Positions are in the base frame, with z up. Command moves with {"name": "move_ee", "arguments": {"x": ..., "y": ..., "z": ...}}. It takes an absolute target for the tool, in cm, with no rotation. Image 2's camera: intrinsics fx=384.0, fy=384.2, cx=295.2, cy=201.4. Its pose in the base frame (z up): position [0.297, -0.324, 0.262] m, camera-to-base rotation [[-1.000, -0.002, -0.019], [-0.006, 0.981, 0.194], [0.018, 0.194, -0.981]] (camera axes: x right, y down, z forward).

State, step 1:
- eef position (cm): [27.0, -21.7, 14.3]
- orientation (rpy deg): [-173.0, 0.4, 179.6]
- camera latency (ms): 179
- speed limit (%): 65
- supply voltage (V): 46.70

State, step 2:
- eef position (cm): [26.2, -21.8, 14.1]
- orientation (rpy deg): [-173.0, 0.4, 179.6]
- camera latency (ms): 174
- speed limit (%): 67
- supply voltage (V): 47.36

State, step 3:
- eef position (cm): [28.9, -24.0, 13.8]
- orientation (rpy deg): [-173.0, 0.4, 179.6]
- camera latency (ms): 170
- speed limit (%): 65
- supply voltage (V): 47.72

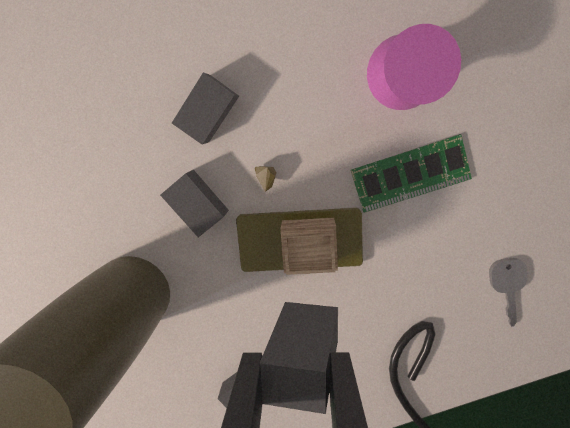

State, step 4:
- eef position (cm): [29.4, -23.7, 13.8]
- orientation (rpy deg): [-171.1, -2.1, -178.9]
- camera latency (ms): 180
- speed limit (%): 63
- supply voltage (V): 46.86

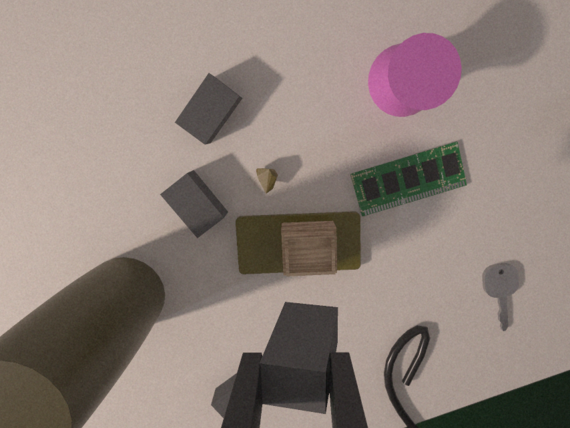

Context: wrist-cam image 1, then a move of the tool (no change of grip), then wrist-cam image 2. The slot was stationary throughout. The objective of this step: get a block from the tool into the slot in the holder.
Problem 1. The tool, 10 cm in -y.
{"name": "move_ee", "arguments": {"x": 29.4, "y": -33.7, "z": 13.8}}
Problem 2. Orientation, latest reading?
[-171.1, -2.1, -178.9]
